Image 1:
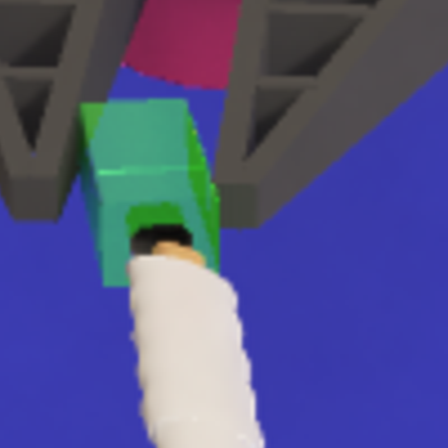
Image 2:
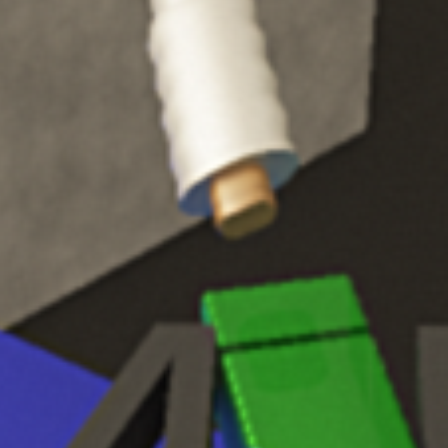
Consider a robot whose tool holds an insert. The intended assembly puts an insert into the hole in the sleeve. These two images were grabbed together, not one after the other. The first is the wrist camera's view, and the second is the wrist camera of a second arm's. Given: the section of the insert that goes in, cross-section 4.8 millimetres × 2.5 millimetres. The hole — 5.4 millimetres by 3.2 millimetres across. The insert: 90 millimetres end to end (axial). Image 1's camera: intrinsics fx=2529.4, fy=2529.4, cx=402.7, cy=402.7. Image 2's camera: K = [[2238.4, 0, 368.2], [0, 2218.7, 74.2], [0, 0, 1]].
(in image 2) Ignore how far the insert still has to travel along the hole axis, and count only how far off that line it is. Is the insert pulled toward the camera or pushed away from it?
pulled

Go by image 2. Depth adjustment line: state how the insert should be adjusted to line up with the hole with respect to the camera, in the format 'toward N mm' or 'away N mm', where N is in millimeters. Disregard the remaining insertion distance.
away 3.3 mm

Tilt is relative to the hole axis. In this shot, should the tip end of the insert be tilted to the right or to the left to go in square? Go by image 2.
It should be tilted to the right.
